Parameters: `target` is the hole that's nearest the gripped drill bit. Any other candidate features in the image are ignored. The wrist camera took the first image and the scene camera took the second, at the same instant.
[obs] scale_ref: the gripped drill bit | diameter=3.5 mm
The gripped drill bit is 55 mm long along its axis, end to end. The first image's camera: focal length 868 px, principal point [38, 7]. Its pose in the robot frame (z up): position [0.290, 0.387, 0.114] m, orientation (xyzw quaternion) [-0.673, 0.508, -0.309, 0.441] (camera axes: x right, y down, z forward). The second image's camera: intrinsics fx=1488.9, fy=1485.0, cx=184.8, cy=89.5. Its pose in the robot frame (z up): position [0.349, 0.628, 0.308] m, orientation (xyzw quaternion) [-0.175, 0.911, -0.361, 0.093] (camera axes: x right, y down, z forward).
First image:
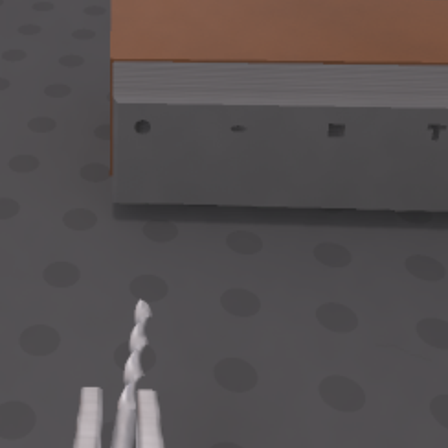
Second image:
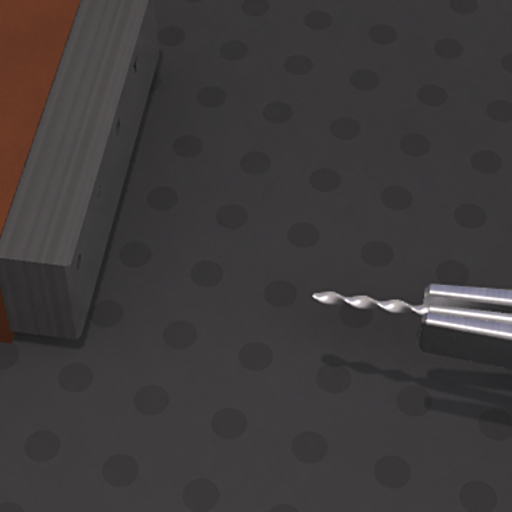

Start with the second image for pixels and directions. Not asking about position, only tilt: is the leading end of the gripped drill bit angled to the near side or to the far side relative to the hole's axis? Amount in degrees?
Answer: Far side, 12°

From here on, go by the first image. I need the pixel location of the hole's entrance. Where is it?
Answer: [142, 127]

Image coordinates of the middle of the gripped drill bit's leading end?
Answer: [144, 306]

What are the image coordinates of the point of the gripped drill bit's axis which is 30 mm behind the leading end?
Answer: [127, 414]

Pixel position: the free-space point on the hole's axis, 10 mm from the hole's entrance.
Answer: [143, 148]

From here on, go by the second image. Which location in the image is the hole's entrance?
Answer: [78, 262]

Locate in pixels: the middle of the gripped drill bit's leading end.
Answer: [314, 295]

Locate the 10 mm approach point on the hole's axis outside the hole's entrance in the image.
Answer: [115, 266]

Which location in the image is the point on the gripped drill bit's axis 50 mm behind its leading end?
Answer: [508, 320]

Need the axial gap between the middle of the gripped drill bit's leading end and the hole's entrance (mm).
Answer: 64 mm

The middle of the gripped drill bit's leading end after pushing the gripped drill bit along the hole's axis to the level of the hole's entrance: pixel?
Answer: [78, 266]

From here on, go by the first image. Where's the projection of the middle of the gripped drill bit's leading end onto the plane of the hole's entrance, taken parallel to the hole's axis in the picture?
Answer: [138, 128]
